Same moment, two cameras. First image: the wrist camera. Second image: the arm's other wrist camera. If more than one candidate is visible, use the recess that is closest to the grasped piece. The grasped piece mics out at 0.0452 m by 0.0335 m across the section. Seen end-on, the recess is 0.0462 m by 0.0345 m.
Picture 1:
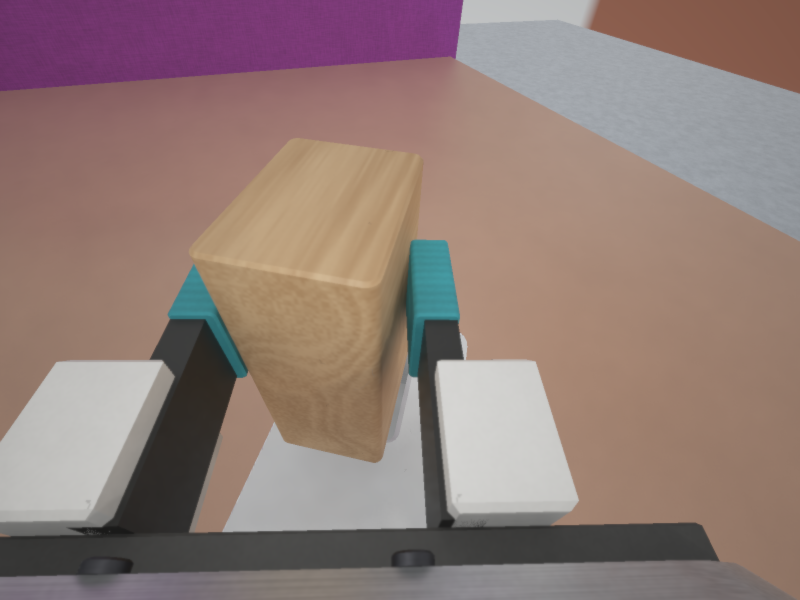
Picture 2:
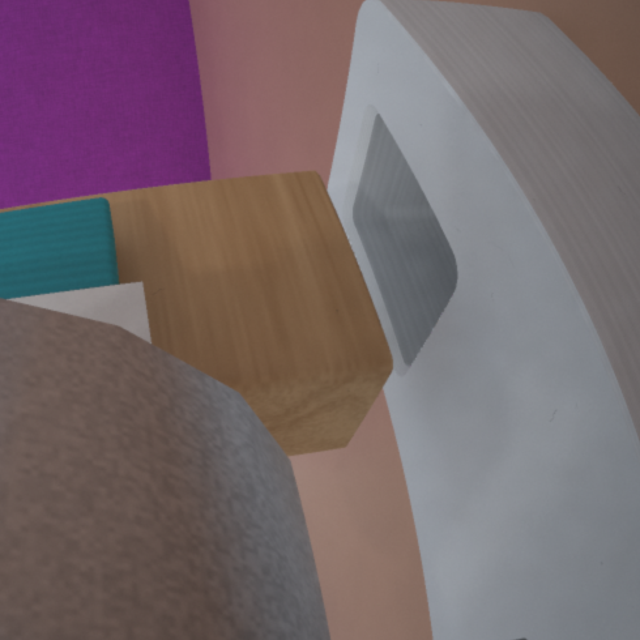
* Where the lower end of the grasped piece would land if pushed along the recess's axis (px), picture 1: (353, 413)
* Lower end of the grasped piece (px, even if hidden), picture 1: (350, 391)
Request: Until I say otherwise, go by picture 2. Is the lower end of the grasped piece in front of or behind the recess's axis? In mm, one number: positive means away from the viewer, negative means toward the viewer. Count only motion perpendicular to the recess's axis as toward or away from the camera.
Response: -10
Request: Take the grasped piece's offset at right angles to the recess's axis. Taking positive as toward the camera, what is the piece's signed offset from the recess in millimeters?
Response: +10 mm
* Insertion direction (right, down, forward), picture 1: [-0.05, 0.69, 0.72]
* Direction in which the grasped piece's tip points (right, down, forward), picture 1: [-0.04, 0.67, 0.74]
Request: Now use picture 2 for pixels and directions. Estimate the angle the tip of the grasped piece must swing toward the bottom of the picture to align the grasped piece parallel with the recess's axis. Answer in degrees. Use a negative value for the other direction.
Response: 1
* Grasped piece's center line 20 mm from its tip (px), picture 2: (238, 321)
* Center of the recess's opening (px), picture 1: (364, 378)
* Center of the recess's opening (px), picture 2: (389, 238)
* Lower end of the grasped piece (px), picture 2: (337, 309)
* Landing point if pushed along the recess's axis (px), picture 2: (414, 301)
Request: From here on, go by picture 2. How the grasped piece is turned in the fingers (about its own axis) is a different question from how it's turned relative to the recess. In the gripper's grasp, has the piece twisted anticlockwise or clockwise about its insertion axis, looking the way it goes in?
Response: Clockwise
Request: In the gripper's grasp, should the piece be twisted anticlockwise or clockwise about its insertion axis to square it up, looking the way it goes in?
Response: Anticlockwise
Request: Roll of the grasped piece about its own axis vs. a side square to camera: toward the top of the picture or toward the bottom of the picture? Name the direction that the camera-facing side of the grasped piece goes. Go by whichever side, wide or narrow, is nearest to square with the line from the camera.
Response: Up
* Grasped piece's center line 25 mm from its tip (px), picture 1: (345, 351)
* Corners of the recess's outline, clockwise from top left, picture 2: (369, 107), (455, 273), (398, 372), (343, 215)
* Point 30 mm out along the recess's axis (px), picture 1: (363, 333)
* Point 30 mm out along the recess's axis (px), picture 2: (257, 248)
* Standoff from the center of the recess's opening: 17 mm
